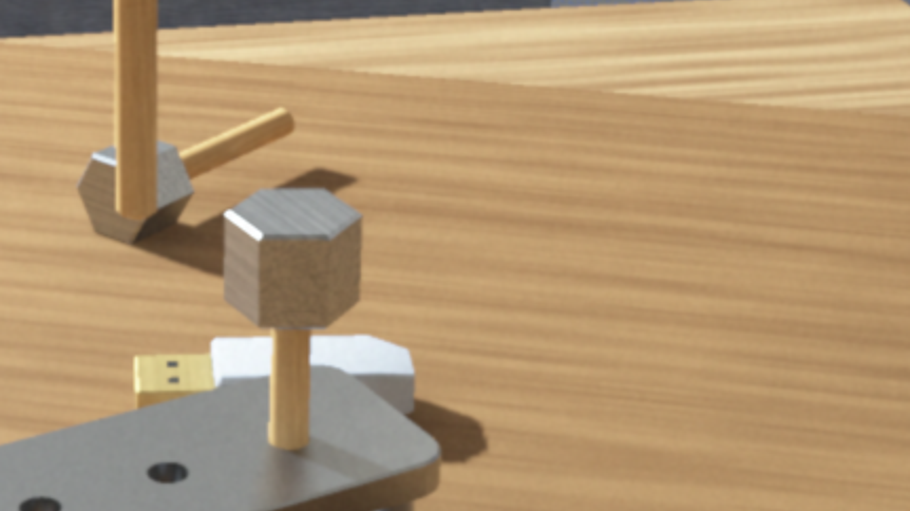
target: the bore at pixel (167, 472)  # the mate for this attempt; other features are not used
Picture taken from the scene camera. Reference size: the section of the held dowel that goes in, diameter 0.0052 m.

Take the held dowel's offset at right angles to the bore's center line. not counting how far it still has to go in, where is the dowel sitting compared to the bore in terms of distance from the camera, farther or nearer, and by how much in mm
farther, 6.4 mm
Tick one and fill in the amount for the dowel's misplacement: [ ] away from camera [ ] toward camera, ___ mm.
Away from camera, 6.4 mm
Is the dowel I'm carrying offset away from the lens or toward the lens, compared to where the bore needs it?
It's offset away from the lens.
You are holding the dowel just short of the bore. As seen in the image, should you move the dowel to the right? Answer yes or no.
Yes
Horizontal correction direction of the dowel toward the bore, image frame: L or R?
R
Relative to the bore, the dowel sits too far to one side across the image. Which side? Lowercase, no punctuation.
left
